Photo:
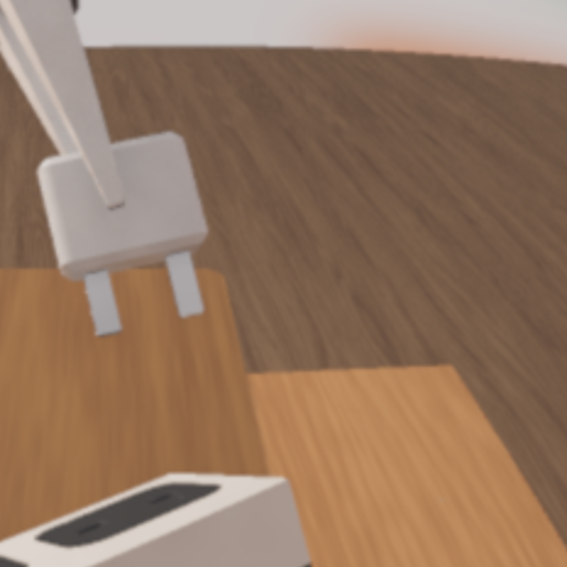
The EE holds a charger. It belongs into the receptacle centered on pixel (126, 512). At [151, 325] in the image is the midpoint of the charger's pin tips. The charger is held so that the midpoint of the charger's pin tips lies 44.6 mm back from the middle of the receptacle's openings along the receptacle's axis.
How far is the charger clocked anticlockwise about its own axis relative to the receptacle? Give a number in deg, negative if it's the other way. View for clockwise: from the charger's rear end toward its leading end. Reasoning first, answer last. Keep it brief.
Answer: Across its leading end, its midline runs from [98, 337] to [203, 313]
Matched to the receptacle, that would run from [103, 334] to [196, 317]
So it's rolled about 24° clockwise
So: -24
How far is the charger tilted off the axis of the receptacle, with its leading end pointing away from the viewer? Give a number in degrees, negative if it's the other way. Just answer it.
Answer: -6
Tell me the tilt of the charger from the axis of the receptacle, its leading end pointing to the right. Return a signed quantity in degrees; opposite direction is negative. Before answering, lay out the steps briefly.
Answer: Leading end at [151, 325]
30 mm back along its center line: [124, 215]
If it were straight, that would be at [117, 215]
The difference has a component of 7.2 px to the right
At about 3.81 px/mm, that's 7.2 / 3.81 = 1.9 mm
Its rear end leans asin(1.9 / 30) = 4° that way, so its leading end points to the left
So: -4
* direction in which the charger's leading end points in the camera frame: [0.23, 0.97, -0.02]
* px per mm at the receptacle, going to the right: 3.8
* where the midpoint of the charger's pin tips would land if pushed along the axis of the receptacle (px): [199, 487]
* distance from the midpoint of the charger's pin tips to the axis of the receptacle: 20.7 mm
